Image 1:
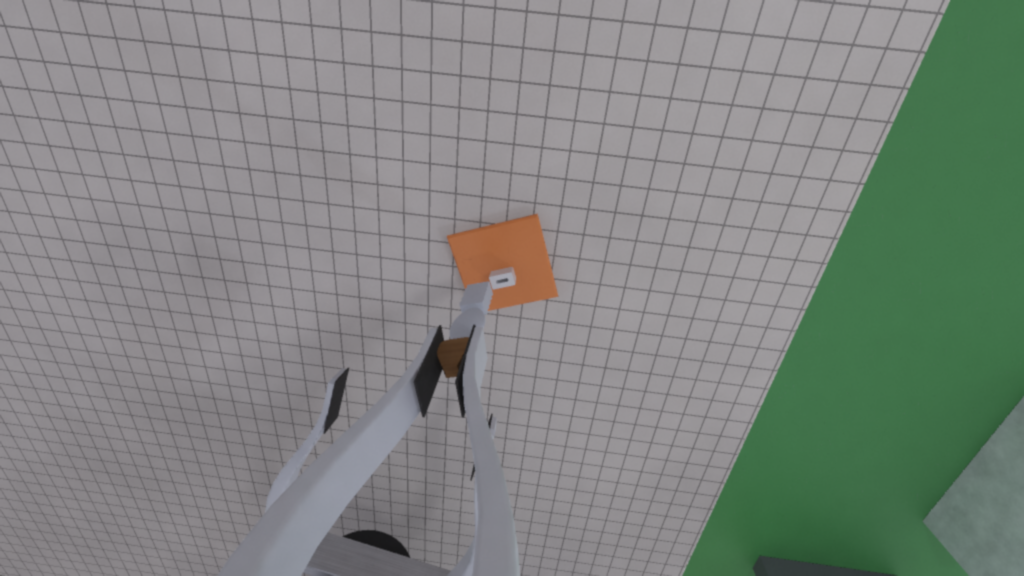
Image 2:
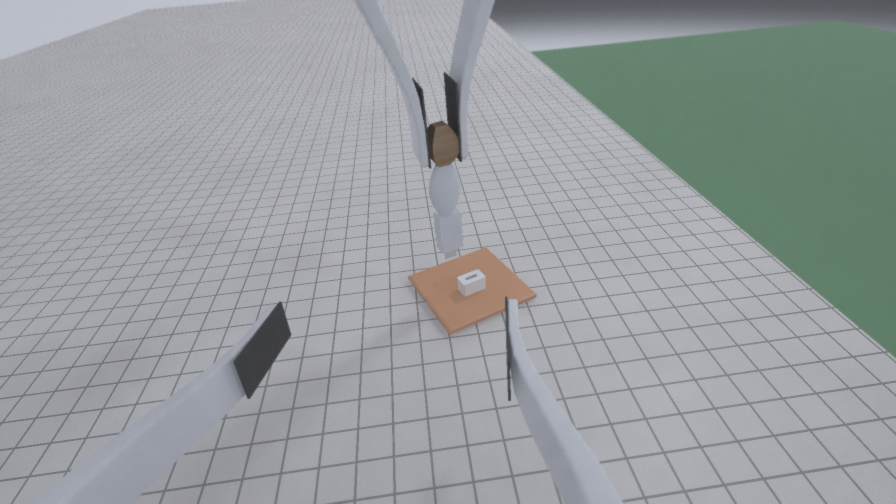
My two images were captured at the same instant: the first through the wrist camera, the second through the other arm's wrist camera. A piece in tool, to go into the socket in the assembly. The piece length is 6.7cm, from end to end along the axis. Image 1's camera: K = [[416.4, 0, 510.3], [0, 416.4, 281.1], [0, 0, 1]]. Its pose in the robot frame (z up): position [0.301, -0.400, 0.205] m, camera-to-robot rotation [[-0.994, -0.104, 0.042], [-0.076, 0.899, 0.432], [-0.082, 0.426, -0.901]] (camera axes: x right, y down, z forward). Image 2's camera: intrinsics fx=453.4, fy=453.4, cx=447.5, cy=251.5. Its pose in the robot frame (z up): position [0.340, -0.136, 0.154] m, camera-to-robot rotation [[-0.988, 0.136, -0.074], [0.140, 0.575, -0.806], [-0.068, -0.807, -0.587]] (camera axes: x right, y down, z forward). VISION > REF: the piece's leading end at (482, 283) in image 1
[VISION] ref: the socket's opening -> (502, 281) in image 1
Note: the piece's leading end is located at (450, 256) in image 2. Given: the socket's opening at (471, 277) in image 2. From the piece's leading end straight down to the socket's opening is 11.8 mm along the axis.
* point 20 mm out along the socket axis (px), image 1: (497, 298)
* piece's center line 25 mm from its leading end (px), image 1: (473, 309)
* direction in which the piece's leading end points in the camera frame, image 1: [0.10, -0.46, 0.88]
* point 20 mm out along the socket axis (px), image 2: (469, 243)
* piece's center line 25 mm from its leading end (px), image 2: (447, 213)
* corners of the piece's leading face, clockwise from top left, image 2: (444, 257), (456, 253), (457, 255), (445, 259)
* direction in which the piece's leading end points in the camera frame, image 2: [0.07, 0.78, 0.62]
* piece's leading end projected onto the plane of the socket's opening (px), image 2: (452, 275)
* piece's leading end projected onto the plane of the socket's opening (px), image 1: (485, 273)
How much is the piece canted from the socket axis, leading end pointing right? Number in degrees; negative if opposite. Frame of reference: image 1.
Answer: 0
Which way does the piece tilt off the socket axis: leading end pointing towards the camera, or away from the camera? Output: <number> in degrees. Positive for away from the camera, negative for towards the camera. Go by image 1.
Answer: -2
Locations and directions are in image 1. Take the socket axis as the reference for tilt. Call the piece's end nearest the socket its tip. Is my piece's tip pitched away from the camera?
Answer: No.
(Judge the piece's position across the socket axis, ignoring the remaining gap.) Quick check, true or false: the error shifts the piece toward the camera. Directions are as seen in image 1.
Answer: True
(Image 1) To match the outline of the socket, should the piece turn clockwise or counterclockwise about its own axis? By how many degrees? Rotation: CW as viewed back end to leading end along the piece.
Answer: 3° counterclockwise
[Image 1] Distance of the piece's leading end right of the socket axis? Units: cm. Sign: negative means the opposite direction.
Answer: -0.93
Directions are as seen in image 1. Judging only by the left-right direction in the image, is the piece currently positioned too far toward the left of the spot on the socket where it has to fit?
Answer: Yes
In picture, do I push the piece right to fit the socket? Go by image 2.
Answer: Yes
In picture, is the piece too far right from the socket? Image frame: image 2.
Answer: No
